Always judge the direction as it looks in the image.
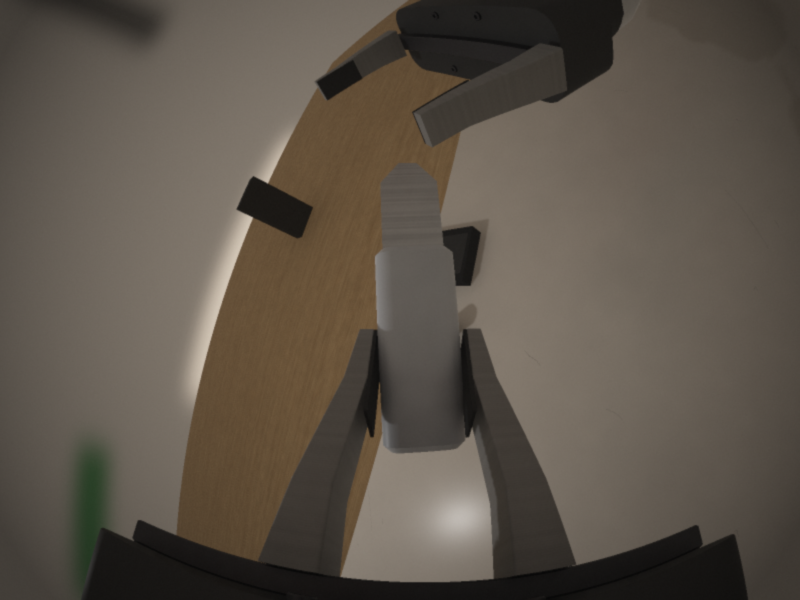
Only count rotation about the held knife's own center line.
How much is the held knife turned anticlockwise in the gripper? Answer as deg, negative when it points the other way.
-4
